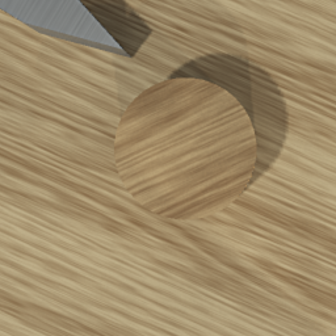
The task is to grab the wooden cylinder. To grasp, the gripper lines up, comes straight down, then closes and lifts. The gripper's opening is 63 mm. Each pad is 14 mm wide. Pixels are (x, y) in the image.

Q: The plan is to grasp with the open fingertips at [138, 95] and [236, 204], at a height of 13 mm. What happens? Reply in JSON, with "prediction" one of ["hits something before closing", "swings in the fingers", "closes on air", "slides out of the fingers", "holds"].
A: {"prediction": "holds"}
